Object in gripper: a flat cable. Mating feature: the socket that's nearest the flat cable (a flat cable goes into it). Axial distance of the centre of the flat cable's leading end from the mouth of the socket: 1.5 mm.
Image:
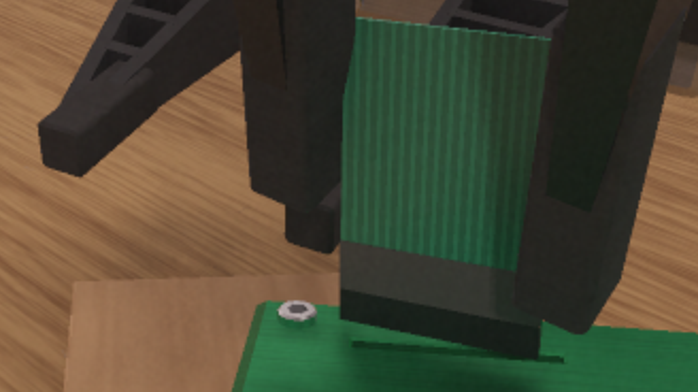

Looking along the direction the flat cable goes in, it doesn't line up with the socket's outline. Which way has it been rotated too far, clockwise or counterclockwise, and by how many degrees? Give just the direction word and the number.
clockwise 18

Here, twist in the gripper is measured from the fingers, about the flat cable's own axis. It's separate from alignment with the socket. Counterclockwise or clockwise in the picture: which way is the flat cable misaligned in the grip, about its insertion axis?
counterclockwise

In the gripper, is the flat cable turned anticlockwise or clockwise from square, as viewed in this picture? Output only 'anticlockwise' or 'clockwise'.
anticlockwise

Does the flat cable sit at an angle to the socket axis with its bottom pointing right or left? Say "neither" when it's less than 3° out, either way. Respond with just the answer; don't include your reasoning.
neither

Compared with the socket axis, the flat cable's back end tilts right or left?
Left

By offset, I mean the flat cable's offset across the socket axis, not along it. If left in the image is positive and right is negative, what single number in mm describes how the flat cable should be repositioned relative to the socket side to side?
-2.5 mm

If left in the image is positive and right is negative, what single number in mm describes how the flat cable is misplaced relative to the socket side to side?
+2.5 mm
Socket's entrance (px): [457, 350]
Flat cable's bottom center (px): [436, 336]
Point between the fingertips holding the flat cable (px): [428, 231]
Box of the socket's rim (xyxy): [351, 338, 565, 362]
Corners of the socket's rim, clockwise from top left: [352, 338], [563, 354], [565, 362], [351, 346]
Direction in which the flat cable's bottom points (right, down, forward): [-0.01, 0.92, 0.40]
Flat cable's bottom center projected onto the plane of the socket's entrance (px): [435, 348]
